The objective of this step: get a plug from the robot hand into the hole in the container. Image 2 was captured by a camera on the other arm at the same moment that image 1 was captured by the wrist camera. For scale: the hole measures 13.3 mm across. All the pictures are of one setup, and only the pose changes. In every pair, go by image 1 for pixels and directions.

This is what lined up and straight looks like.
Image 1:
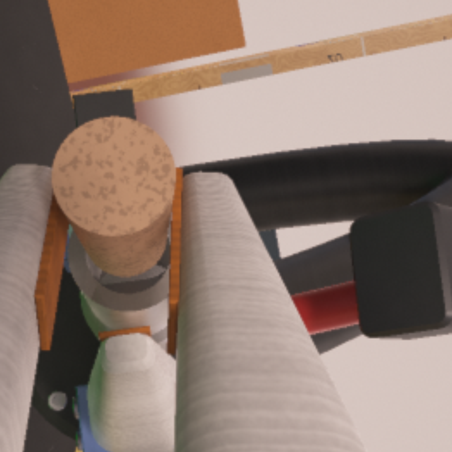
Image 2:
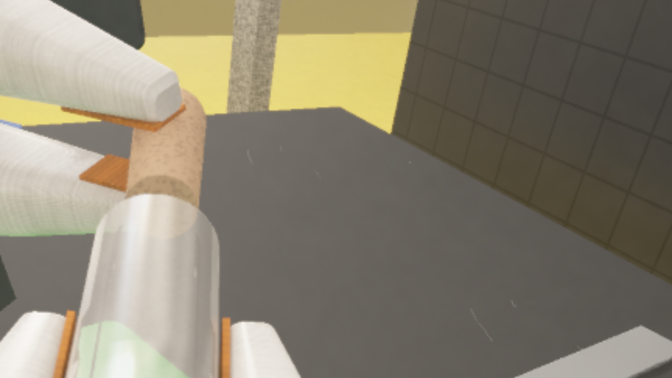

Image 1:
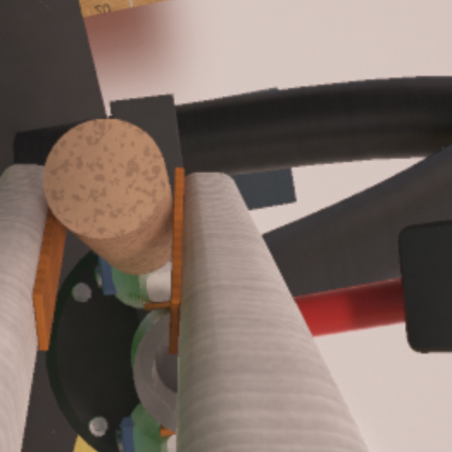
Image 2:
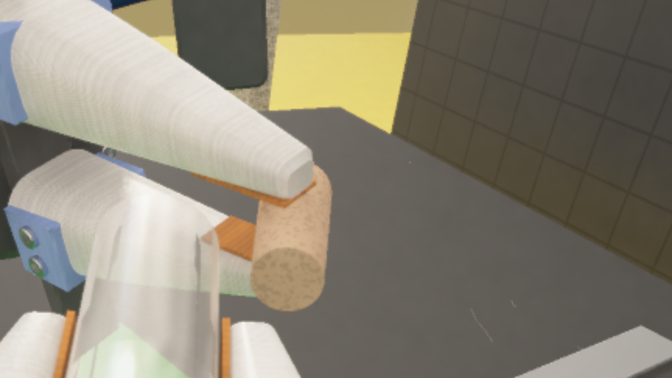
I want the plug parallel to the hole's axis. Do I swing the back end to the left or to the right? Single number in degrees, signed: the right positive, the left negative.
5
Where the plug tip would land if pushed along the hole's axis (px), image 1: (138, 235)
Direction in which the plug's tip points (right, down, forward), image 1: [0.05, 0.18, 0.98]

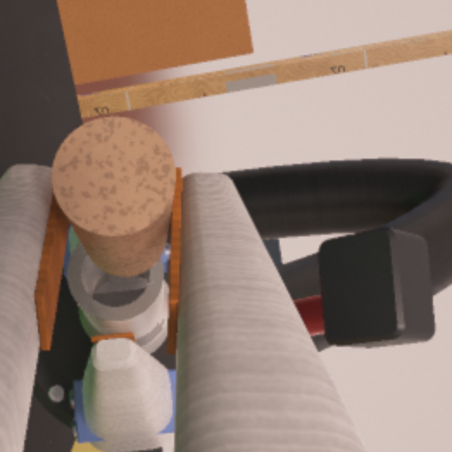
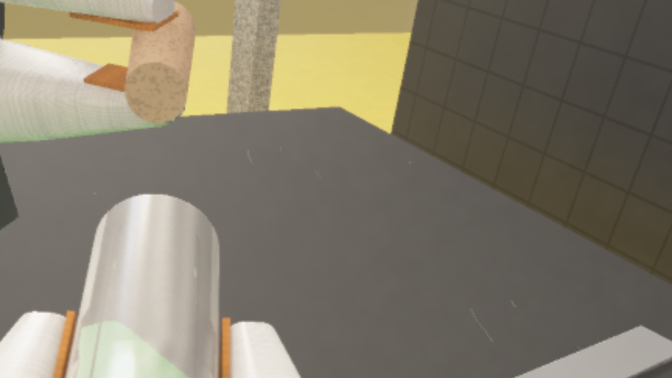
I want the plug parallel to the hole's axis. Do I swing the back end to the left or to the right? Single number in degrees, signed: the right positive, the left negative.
0
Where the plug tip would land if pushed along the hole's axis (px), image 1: (134, 286)
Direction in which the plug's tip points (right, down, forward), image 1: [-0.05, 0.19, 0.98]

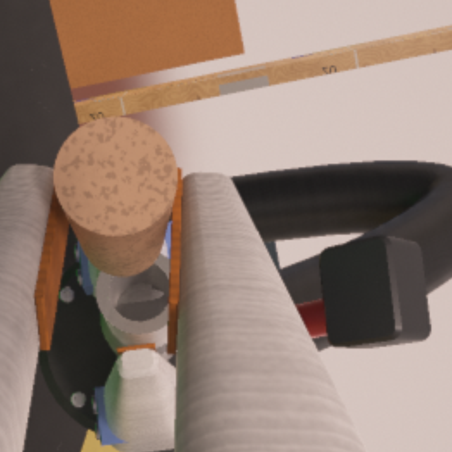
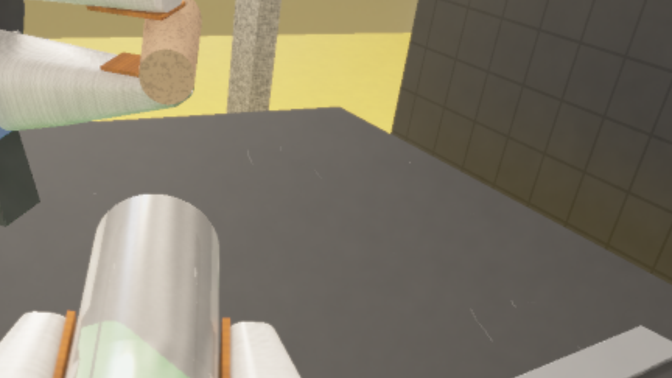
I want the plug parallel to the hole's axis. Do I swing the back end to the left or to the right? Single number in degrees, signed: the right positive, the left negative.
-1
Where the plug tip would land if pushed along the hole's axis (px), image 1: (135, 299)
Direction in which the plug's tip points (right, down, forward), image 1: [-0.07, 0.19, 0.98]

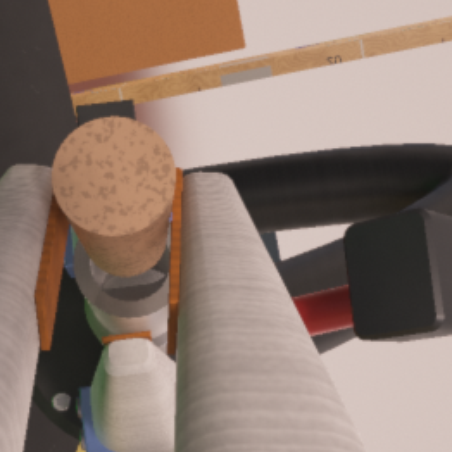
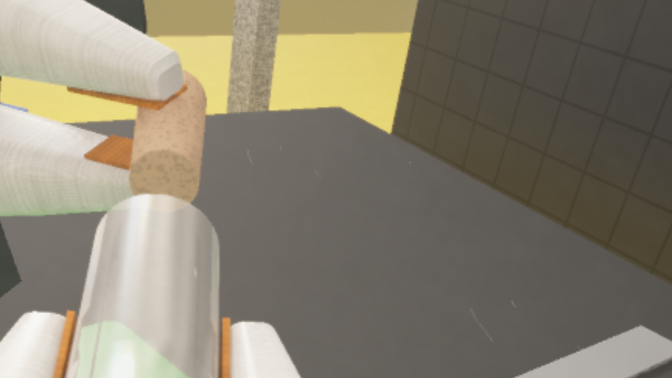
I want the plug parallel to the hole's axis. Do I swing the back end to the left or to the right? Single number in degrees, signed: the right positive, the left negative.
0
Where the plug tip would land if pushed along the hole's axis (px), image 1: (130, 261)
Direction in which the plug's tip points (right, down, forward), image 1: [-0.05, 0.19, 0.98]
